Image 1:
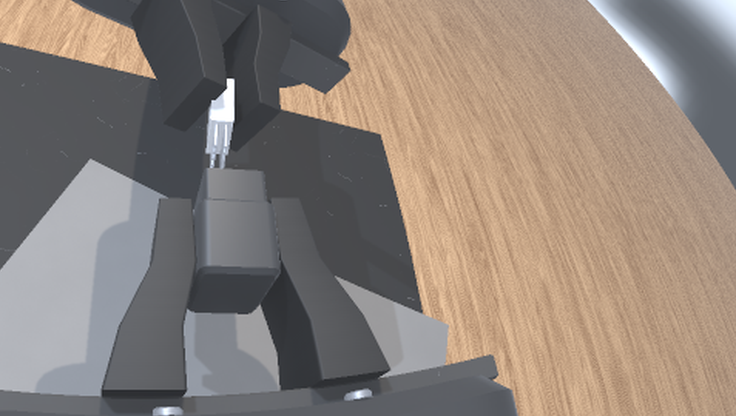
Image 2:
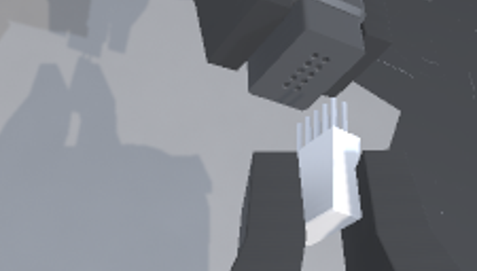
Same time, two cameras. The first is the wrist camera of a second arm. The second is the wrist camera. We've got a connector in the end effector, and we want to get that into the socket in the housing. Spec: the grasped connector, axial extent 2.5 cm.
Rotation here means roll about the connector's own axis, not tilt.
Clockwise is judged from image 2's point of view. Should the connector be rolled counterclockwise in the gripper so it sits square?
yes
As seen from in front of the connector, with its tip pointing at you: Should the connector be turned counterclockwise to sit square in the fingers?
no
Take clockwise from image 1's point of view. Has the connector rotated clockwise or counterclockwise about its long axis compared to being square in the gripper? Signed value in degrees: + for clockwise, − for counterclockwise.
-29.0
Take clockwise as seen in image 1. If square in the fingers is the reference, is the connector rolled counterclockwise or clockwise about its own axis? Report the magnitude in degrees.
29.0° counterclockwise
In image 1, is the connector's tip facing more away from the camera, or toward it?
toward
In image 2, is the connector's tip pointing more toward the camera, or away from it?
away
